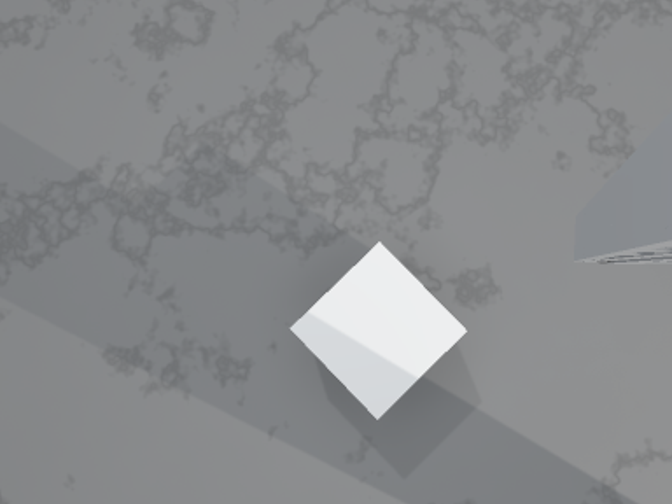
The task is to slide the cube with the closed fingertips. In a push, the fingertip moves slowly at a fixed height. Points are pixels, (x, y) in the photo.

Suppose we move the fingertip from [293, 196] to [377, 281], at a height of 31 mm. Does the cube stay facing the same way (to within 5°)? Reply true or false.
false
